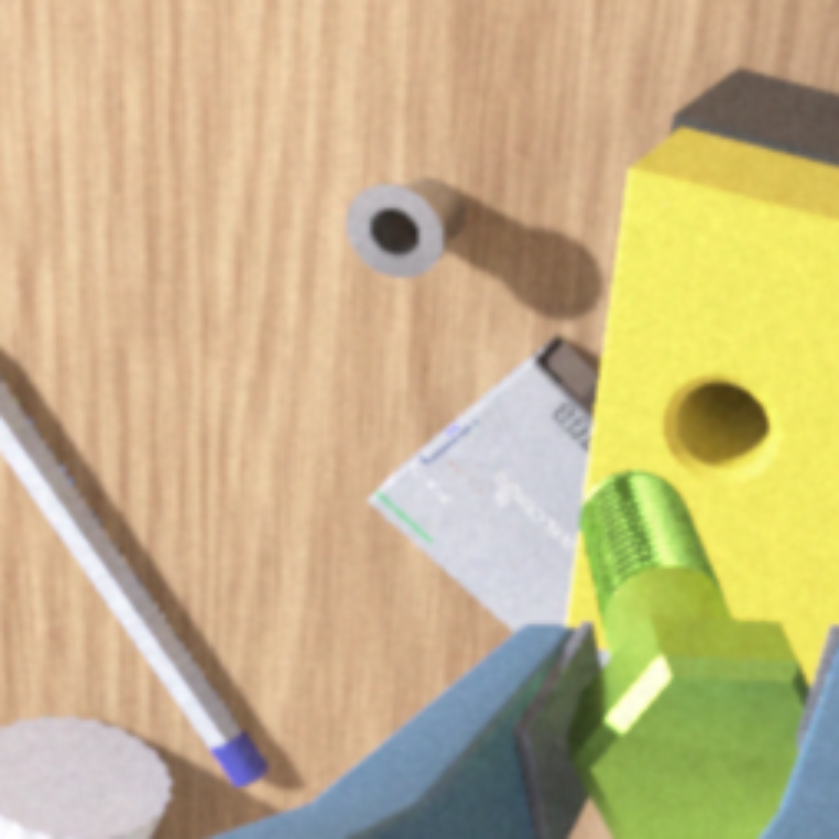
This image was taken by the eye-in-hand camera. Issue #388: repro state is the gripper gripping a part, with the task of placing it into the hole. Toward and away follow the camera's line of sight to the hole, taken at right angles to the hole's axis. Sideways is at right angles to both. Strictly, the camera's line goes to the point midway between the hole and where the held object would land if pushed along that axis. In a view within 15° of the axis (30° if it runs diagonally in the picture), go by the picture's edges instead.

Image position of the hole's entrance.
[721, 430]
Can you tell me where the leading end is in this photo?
[633, 516]
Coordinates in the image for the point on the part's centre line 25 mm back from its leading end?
[664, 612]
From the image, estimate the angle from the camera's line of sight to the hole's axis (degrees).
22
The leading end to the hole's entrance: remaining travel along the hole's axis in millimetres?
30.6 mm
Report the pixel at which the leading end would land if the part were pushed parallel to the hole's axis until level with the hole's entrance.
[682, 423]
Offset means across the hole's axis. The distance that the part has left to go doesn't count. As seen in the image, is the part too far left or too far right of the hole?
Too far left
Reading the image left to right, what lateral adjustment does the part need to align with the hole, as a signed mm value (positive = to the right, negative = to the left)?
+4.8 mm
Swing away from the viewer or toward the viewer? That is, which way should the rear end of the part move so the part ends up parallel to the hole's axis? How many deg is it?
10° away
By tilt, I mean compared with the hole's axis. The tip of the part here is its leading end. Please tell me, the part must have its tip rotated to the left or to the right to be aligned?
To the right.
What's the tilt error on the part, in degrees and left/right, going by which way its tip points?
16° left
